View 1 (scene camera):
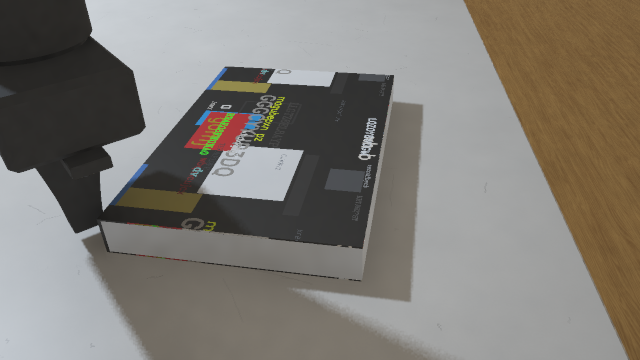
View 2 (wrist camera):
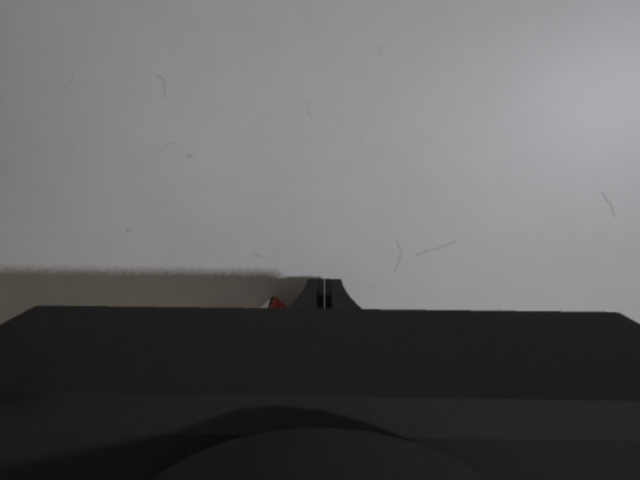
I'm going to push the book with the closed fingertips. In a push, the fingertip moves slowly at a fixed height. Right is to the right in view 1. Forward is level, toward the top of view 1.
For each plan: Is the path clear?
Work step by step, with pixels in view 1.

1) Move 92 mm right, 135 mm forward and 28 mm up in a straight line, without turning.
Path of the gripper's tip: (87, 223) to (263, 77)
Height above the table: 8 mm to 37 mm
After 15 mm, a finger hits the book at (122, 189).
Answer: No.
